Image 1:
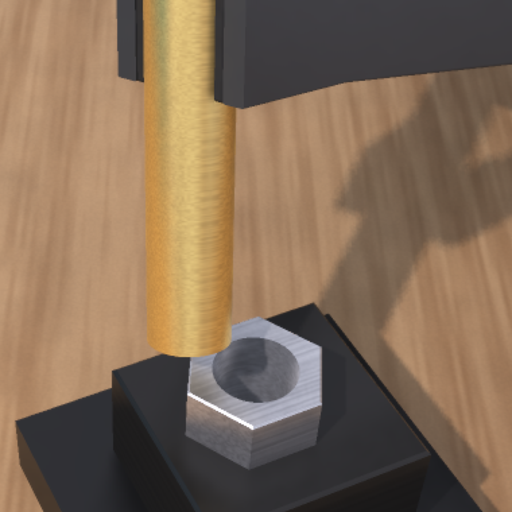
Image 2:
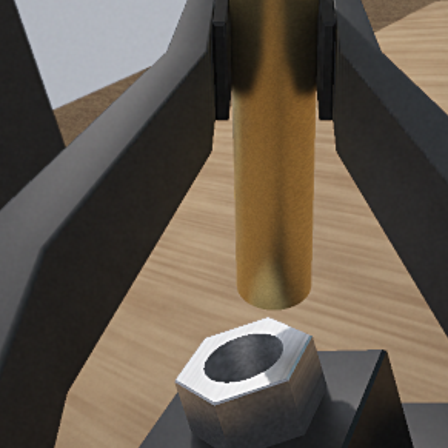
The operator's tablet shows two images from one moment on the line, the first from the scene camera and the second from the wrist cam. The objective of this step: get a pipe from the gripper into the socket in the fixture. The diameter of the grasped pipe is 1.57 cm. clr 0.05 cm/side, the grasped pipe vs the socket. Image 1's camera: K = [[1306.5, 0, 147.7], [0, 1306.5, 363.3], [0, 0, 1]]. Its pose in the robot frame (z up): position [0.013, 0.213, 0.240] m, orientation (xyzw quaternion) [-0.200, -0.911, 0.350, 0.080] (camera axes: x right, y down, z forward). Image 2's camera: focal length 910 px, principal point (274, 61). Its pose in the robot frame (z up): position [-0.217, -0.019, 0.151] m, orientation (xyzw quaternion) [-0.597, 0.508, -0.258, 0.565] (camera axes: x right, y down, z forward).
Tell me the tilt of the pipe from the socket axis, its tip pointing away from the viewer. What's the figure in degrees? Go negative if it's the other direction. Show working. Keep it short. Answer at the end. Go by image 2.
If it were straight, the pipe would be seen about 64° from end-on
It's seen about 48° from end-on
Its back end leans 64 - 48 = 16° toward the viewer, so its tip points away from the viewer
Final answer: 16
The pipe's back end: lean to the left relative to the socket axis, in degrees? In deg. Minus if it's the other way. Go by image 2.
-12
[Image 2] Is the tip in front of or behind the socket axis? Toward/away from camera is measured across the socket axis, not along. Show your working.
Image 2: tip at (274, 283), socket at (243, 357)
Image 1: tip at (189, 338), socket at (255, 369)
Let g be the gap along the axis, d the offset away from image 2's camera, and s the offset to the right in image 2
s ≈ 10.4 mm
In image 2 it looks 11.7 mm out along the axis: 0.87 g + 0.5 d - 0.02 s = 11.7
In image 1 it looks 4.5 mm out along the axis: 0.67 g - 0.66 d + 0.33 s = 4.5
Solving: g = 9.2 mm, d = 7.8 mm
Final answer: Behind
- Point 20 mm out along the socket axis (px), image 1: (263, 294)
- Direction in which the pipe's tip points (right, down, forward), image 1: [0.01, 0.89, 0.45]
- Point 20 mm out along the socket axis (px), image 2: (215, 269)
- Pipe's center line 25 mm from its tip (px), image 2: (274, 185)
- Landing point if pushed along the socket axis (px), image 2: (285, 322)
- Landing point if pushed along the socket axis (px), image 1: (187, 371)
